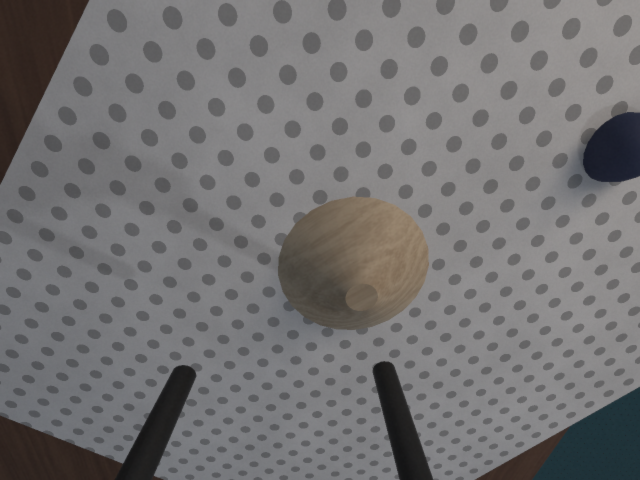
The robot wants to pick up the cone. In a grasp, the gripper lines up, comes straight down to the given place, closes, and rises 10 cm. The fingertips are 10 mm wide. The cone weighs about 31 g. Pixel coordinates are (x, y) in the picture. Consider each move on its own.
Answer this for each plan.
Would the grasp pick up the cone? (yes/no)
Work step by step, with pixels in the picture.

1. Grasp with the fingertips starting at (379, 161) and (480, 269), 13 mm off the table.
Way in: clear.
Between the pads: nothing. They close 19 mm to the side of it.
Answer: no

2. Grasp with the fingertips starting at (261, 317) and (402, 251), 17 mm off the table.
Way in: clear.
The fingers overlap it by 7 mm from their tips.
They meet a corner or a slope.
That's too steep for friction to hold.
Answer: no
